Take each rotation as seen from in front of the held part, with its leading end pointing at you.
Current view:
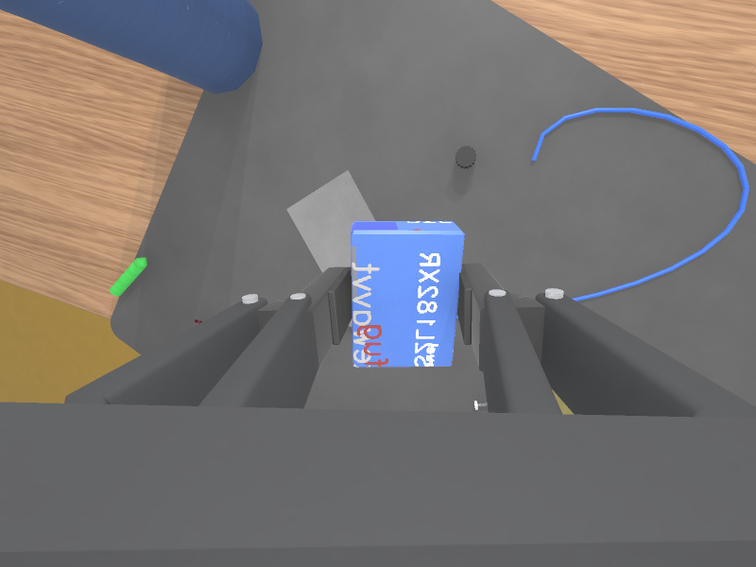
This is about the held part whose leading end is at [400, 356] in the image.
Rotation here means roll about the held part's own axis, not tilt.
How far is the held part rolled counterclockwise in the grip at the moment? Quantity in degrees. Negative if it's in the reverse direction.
-8

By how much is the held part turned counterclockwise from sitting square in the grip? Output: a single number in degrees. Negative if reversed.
-8
